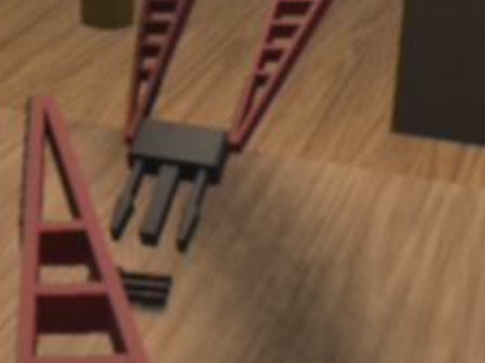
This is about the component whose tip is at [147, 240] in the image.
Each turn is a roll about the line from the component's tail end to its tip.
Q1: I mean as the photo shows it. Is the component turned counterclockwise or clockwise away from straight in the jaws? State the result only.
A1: clockwise
